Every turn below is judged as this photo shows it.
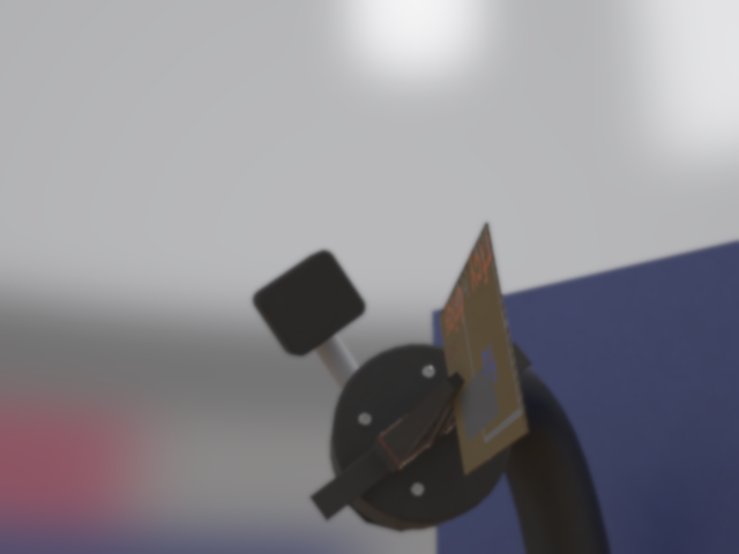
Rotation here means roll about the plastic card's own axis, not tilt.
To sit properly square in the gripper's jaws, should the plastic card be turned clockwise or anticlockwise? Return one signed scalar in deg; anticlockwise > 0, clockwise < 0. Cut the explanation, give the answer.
29
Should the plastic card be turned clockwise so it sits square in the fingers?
No
